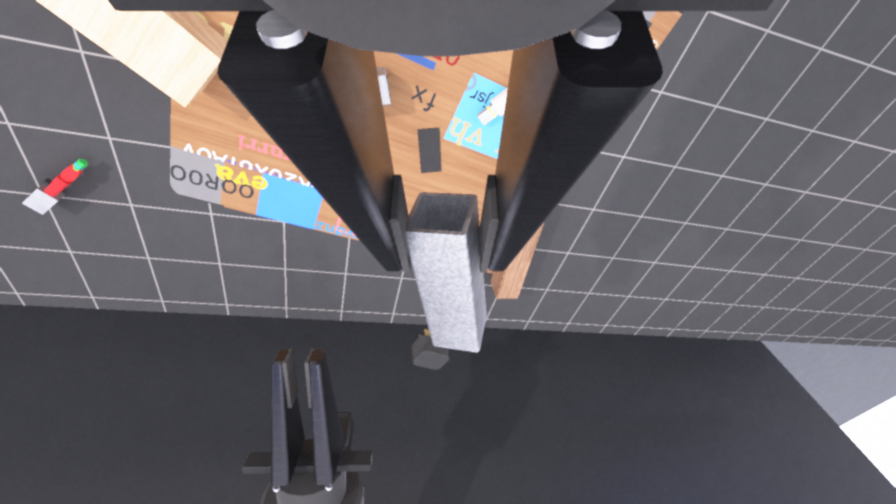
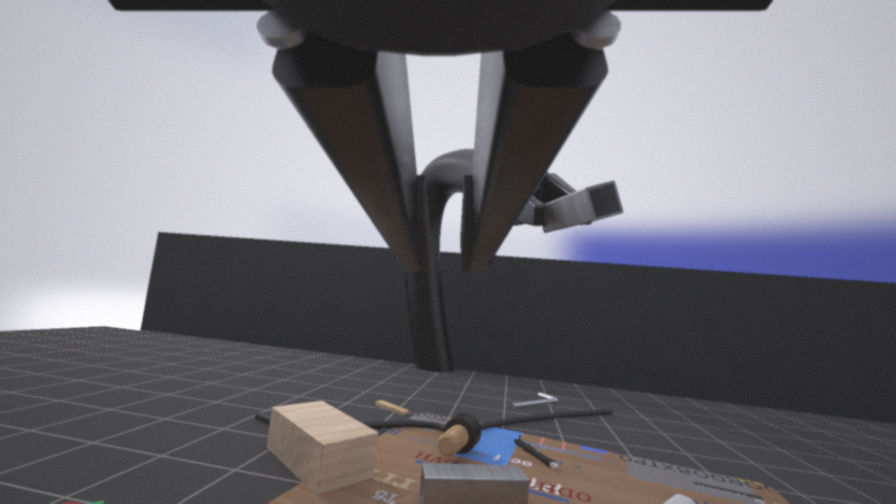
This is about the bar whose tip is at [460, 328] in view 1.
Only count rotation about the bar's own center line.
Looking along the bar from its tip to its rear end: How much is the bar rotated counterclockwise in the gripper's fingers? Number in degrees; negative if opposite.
+13

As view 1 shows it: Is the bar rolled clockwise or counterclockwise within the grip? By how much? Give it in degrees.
13° clockwise

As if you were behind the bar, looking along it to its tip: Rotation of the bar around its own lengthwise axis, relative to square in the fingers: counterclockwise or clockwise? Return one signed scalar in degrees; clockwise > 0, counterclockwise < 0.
+13

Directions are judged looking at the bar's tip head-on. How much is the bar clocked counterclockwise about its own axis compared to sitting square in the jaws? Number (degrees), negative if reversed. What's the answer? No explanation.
+13
